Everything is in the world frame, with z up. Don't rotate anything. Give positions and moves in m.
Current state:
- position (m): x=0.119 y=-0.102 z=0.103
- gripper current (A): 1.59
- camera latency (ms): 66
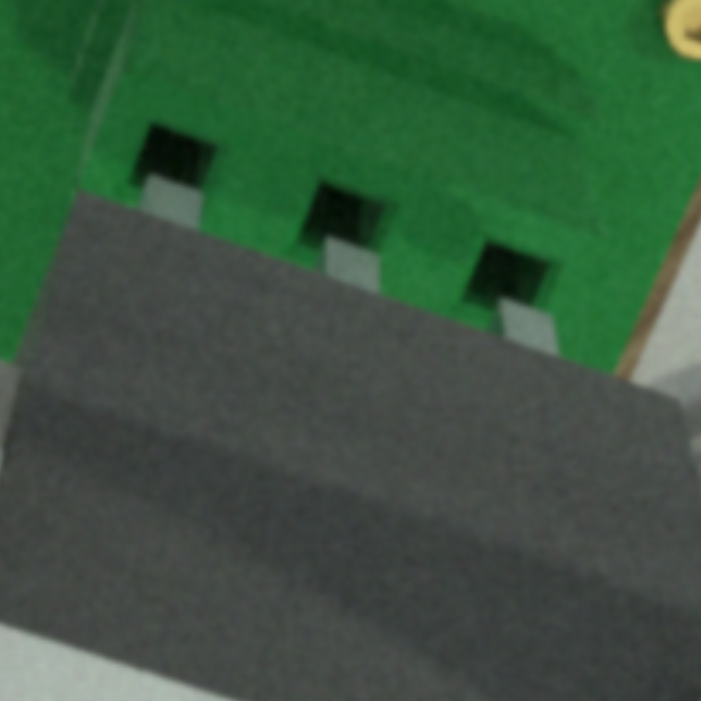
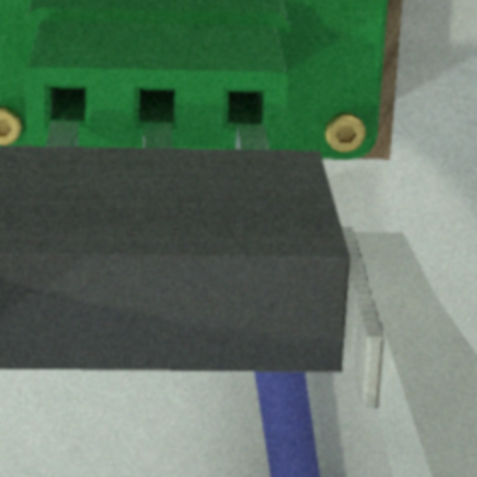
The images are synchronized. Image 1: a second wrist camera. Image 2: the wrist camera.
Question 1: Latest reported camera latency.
66 ms
